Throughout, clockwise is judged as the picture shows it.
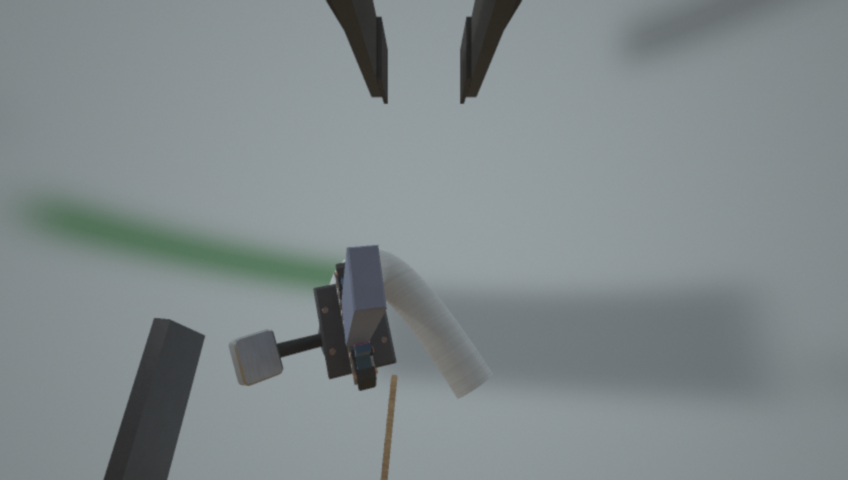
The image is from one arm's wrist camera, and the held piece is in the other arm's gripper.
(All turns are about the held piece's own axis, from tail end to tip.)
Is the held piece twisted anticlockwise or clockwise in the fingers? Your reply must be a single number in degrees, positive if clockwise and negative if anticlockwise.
5
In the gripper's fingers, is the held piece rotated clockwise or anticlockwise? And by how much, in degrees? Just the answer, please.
5 degrees clockwise
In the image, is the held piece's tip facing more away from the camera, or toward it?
toward
